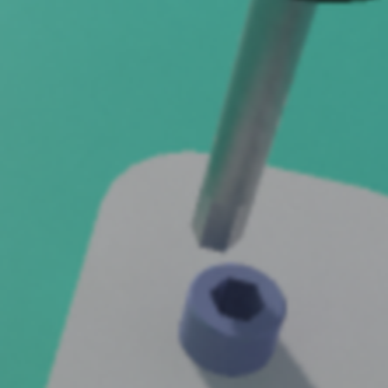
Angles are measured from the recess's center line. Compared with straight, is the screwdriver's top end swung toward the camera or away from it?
The top end is swung toward the camera.
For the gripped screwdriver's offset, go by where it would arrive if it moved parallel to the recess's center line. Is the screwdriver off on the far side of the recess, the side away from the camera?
Yes
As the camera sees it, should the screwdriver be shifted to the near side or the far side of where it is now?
the near side
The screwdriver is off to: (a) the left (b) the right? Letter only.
a
